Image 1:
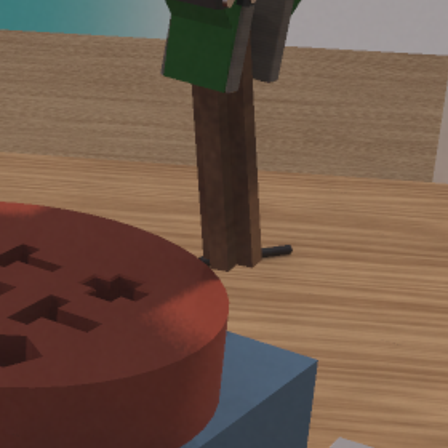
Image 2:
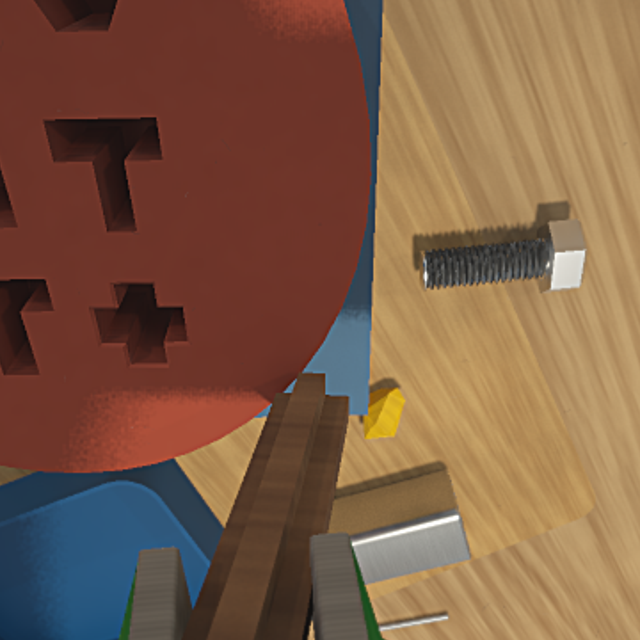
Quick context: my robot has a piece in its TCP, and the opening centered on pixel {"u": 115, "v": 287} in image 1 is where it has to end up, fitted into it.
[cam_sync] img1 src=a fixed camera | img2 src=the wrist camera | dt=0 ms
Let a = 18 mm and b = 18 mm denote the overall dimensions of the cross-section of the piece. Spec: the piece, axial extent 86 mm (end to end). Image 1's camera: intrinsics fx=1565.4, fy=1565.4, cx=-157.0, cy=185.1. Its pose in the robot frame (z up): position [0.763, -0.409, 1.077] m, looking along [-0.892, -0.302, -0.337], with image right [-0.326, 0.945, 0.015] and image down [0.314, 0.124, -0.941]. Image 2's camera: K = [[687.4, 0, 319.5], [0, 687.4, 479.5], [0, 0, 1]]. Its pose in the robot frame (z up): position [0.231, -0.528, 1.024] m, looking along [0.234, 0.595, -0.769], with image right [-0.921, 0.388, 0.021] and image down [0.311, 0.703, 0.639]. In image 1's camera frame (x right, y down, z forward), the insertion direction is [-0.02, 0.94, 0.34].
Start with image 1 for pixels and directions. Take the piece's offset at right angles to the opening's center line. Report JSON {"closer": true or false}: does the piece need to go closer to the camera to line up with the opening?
{"closer": true}

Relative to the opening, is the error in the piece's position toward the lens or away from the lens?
Away from the lens

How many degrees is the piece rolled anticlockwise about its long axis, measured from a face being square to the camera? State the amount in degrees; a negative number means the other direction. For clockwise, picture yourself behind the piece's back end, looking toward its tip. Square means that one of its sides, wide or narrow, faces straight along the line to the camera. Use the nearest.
-29

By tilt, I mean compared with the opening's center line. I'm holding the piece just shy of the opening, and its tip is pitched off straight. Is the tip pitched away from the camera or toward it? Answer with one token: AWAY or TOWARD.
AWAY

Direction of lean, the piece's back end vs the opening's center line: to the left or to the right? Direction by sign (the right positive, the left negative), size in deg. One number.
-8

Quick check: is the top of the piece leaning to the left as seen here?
Yes.

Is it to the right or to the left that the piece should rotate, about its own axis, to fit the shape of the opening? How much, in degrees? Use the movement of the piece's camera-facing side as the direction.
0 degrees
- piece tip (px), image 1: (232, 259)
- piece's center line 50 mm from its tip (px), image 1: (224, 118)
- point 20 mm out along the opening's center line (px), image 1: (119, 229)
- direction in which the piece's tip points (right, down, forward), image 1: [0.15, 0.91, 0.38]
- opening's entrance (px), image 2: (141, 326)
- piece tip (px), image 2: (312, 405)
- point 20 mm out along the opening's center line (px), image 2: (123, 371)
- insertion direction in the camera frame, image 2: [-0.02, -0.64, 0.77]
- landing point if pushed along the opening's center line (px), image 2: (312, 397)
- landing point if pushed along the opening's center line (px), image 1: (231, 269)

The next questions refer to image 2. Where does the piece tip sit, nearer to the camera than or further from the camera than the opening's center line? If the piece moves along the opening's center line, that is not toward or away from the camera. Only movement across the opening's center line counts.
further

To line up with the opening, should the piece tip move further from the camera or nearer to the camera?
nearer
